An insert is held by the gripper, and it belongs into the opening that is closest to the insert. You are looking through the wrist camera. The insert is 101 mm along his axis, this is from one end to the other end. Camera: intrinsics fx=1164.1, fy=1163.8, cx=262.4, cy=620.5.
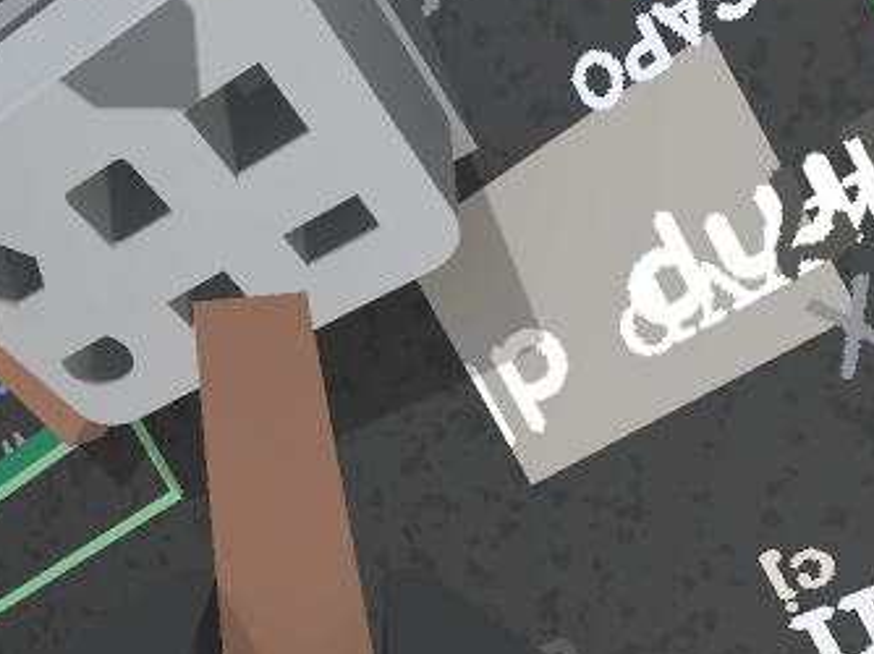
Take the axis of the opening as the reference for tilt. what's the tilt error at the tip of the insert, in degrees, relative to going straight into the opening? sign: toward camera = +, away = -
-4°
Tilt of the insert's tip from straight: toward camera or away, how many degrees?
Away, 4°
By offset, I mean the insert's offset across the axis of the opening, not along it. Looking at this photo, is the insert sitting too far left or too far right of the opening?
It's sitting too far right.
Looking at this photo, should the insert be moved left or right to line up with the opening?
It should be moved left.
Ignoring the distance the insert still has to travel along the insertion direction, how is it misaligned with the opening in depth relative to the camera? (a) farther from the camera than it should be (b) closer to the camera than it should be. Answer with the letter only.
b
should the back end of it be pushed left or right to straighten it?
left
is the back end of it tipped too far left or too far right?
right
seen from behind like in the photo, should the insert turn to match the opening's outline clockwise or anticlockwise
anticlockwise
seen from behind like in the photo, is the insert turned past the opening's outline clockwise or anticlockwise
clockwise
